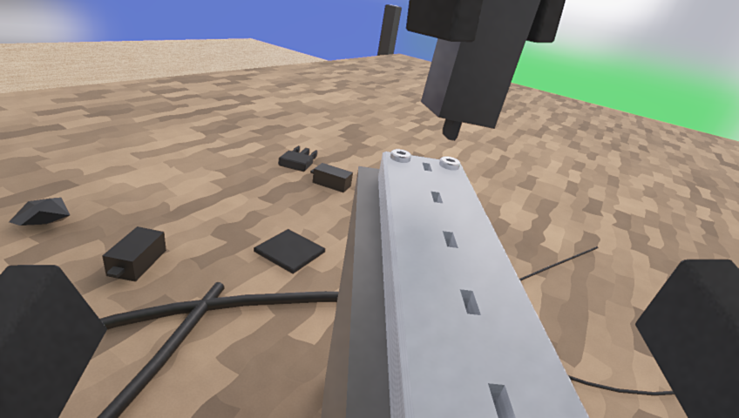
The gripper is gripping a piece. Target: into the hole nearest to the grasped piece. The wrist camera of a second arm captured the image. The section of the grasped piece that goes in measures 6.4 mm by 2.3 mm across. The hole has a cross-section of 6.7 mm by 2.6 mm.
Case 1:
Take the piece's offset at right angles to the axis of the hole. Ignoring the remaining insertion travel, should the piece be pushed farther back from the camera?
No.
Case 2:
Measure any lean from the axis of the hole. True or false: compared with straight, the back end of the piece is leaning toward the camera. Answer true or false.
false
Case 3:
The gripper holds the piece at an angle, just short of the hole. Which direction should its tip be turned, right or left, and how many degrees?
Right, 2.3 degrees
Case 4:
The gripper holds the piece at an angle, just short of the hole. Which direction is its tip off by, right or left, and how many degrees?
Left, 2.3 degrees
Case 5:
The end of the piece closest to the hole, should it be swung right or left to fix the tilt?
It should be swung right.
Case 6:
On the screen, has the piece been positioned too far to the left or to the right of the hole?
It has been positioned too far to the left.
